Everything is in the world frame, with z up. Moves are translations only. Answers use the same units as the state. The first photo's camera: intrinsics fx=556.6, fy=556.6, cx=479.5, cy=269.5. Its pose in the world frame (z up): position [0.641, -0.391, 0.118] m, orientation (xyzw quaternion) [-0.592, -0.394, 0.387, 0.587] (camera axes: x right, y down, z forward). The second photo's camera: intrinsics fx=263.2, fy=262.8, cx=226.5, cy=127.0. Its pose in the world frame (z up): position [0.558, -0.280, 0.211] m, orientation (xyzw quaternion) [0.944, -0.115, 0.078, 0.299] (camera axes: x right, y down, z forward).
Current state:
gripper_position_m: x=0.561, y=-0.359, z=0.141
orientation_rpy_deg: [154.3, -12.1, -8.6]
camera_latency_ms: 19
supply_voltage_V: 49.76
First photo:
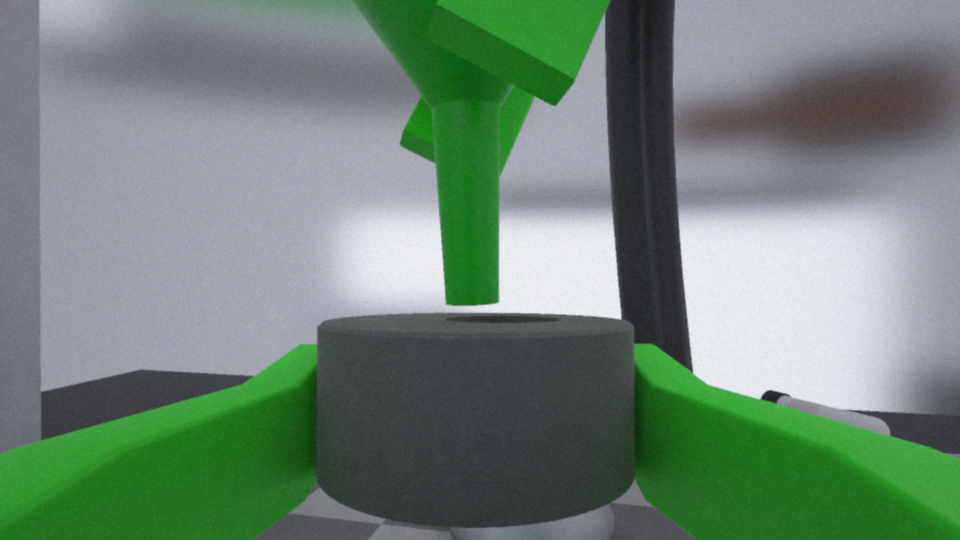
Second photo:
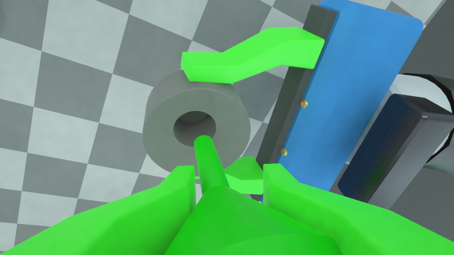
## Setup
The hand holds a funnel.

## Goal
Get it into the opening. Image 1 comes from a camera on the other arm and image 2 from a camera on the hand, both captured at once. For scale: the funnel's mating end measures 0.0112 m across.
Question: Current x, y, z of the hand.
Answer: x=0.561, y=-0.359, z=0.141

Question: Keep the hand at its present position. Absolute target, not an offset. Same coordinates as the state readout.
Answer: x=0.561, y=-0.359, z=0.141

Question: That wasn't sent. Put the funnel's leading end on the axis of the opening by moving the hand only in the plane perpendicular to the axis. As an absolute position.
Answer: x=0.559, y=-0.352, z=0.141
